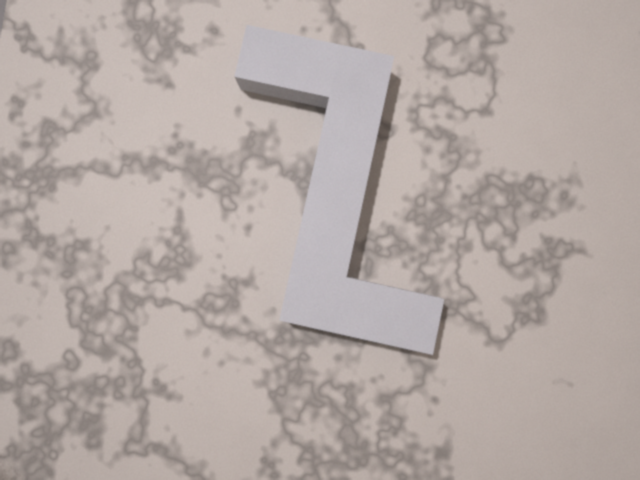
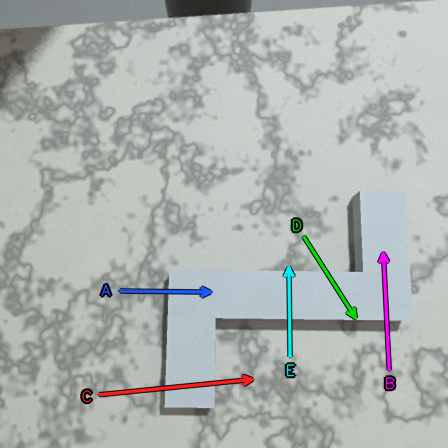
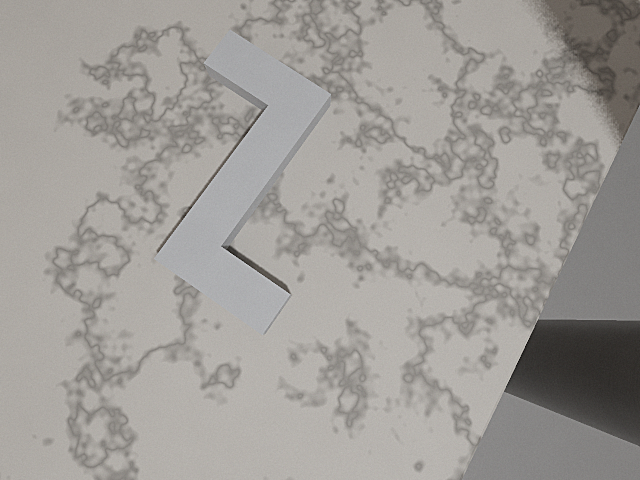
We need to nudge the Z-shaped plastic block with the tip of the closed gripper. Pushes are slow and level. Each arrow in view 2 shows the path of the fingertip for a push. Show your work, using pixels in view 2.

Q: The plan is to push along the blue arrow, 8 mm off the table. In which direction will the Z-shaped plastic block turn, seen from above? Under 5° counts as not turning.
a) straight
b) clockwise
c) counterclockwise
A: Center of mass: (288, 294)
Path: (120, 291) to (209, 292)
Looking along the push, its line passes 1 mm left of the center of mass.
That leaves almost no lever to turn it.
Answer: a
